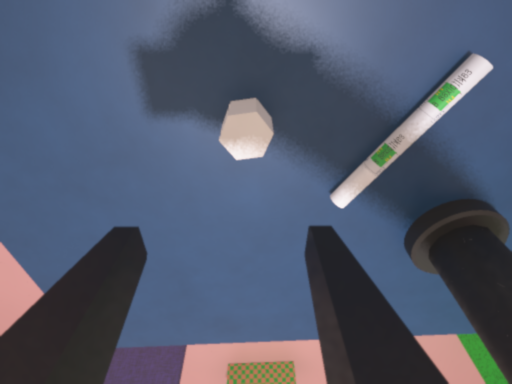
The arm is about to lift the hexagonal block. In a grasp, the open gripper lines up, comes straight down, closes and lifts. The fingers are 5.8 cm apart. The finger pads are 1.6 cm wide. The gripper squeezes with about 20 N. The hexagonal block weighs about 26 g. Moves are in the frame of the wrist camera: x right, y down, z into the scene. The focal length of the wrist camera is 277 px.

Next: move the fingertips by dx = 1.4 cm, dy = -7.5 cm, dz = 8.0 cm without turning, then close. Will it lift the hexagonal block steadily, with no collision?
No.

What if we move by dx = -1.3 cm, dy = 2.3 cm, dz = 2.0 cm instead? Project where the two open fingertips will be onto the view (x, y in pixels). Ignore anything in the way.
(130, 287) and (267, 286)

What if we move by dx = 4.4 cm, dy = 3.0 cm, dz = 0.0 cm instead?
(267, 323) and (429, 322)

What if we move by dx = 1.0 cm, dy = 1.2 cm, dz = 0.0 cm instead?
(170, 274) and (333, 273)

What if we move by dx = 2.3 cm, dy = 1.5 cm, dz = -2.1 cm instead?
(194, 308) and (400, 306)
